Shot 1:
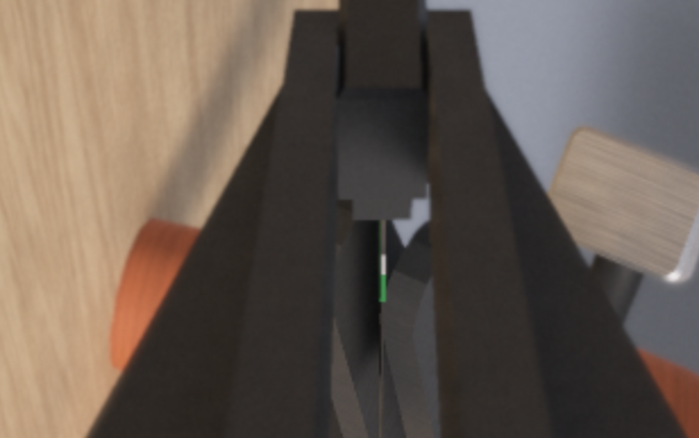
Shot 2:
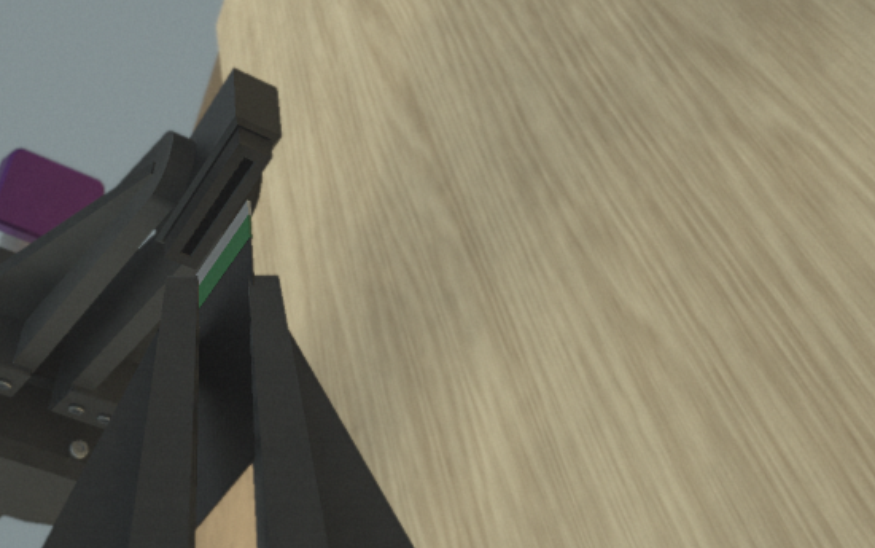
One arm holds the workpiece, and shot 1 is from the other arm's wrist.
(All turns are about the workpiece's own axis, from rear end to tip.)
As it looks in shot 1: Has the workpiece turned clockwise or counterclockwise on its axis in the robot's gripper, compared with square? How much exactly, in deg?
29° counterclockwise

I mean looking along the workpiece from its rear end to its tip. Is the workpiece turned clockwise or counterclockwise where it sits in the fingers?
Clockwise

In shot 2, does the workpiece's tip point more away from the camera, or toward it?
Away

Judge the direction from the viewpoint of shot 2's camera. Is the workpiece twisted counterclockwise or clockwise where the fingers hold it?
Clockwise
